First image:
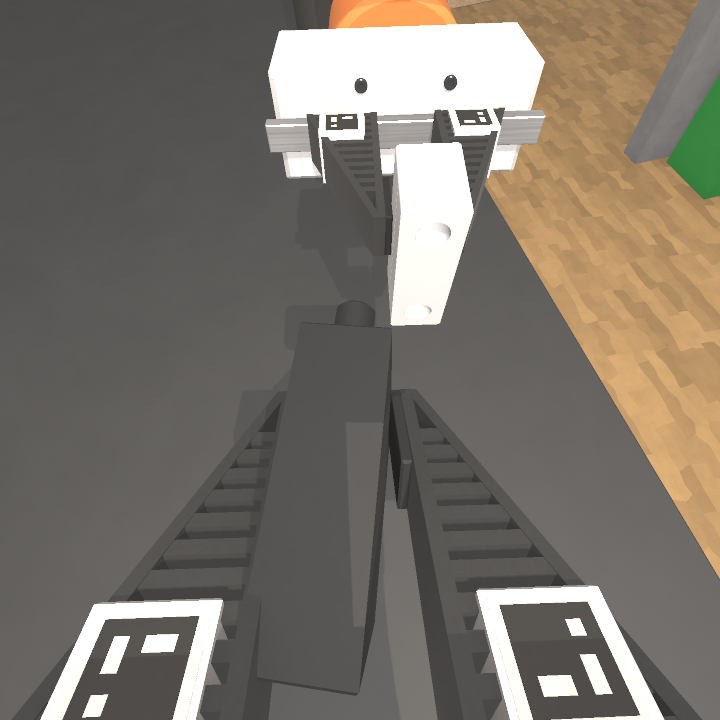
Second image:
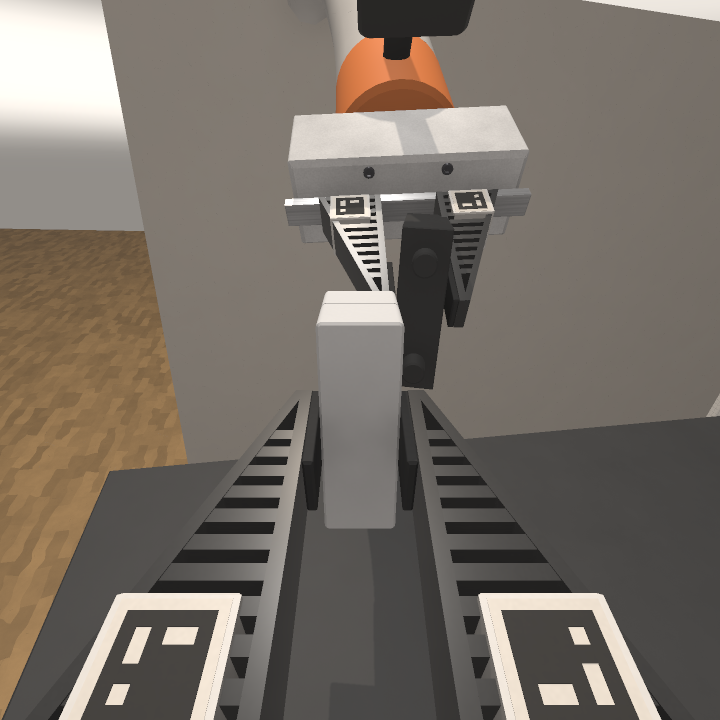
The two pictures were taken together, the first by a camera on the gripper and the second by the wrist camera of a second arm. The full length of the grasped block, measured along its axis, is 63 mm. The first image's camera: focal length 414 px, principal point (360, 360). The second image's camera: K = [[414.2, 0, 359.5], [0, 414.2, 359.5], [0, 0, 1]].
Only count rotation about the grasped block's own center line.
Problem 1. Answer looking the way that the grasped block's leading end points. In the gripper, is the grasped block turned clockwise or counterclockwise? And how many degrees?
5° counterclockwise
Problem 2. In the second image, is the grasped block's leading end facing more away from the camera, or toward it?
Toward
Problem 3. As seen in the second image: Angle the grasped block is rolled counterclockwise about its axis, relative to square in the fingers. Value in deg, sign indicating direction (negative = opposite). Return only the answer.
-5
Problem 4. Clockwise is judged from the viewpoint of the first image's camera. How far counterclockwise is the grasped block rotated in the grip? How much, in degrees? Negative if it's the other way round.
5
